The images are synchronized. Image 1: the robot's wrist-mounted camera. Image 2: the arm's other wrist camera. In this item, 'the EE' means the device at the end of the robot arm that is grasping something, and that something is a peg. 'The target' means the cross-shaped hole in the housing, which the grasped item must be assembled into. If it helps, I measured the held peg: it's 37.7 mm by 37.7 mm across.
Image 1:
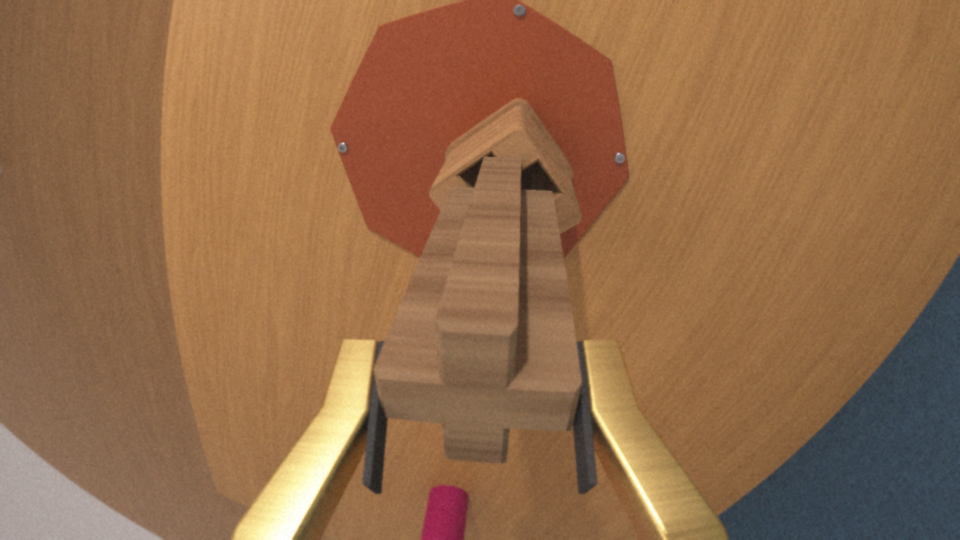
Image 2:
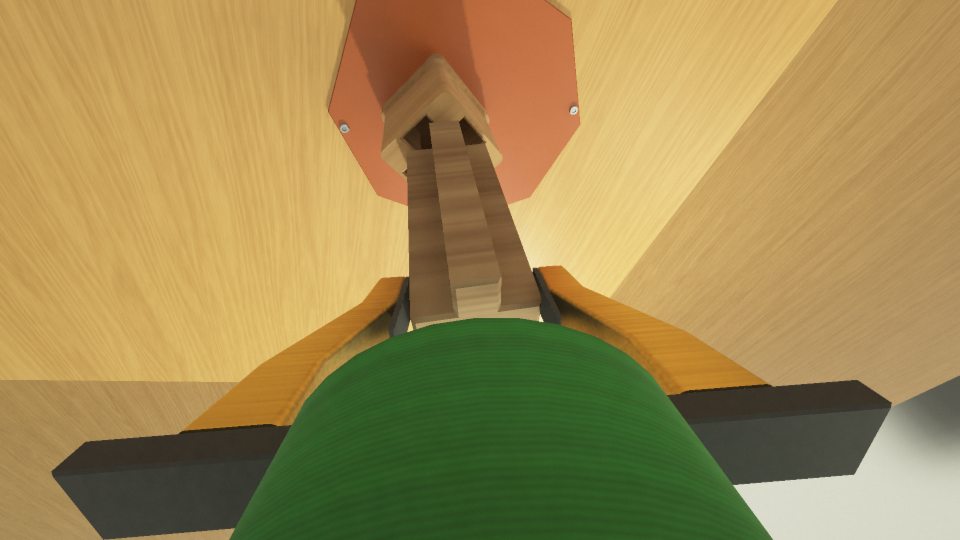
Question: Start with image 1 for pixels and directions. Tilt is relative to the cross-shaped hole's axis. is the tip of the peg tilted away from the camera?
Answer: yes

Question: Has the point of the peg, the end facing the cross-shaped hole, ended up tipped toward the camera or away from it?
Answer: Away from it

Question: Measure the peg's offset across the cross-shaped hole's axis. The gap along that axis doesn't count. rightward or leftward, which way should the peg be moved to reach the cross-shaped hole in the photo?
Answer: rightward

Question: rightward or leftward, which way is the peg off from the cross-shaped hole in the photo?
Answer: leftward
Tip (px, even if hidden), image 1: (501, 204)
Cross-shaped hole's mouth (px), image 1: (505, 205)
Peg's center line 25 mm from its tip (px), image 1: (497, 231)
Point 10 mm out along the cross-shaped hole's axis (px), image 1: (504, 216)
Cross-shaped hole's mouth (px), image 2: (443, 157)
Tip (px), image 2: (447, 159)
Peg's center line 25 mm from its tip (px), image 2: (452, 186)
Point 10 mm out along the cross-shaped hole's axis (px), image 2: (445, 166)
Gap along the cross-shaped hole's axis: 0.7 mm
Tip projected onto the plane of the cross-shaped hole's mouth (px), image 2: (447, 158)
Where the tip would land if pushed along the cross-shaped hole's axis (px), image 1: (501, 203)
